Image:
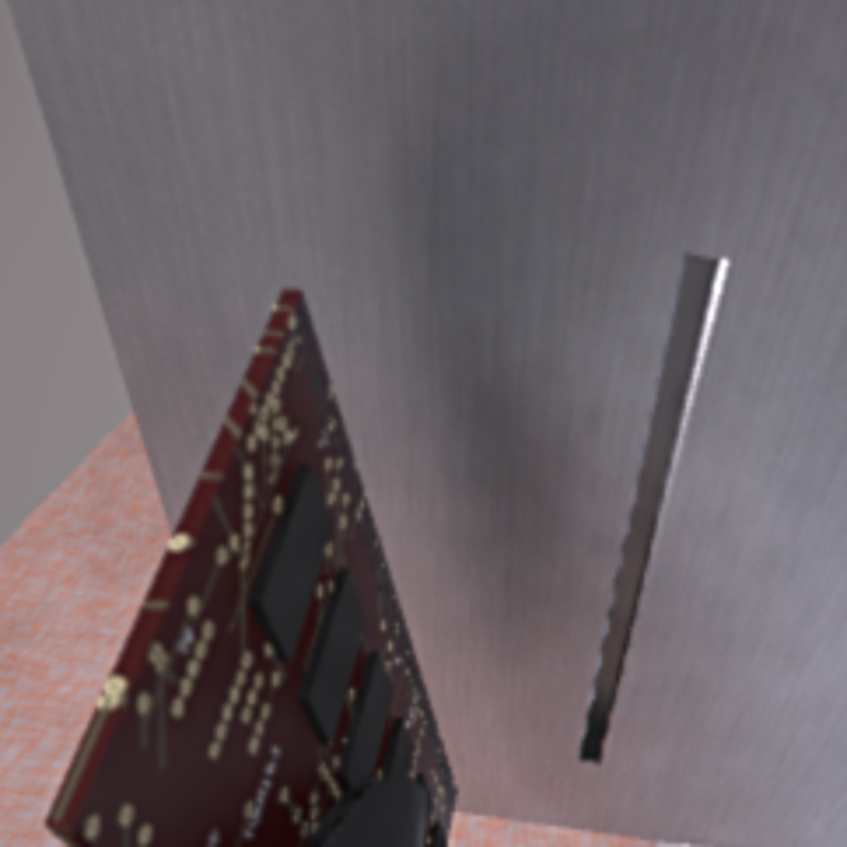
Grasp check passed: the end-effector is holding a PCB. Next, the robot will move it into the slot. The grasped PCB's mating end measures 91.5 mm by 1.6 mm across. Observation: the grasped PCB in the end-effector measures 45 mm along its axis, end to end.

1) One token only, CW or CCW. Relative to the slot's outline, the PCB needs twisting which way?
CW
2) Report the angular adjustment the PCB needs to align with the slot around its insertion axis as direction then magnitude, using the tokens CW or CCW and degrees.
CW 8
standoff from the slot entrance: 10.7 mm
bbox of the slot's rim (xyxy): [580, 266, 719, 760]
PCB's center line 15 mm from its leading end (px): [366, 732]
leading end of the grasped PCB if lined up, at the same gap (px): [621, 653]
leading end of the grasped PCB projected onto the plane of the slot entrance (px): [418, 544]
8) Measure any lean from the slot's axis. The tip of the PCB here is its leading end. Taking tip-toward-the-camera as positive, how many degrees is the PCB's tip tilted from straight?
2 degrees
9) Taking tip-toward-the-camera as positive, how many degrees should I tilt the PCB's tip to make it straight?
-2 degrees
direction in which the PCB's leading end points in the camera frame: [0.07, -0.79, 0.61]
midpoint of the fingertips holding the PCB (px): [349, 816]
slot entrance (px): [630, 581]
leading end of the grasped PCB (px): [397, 615]
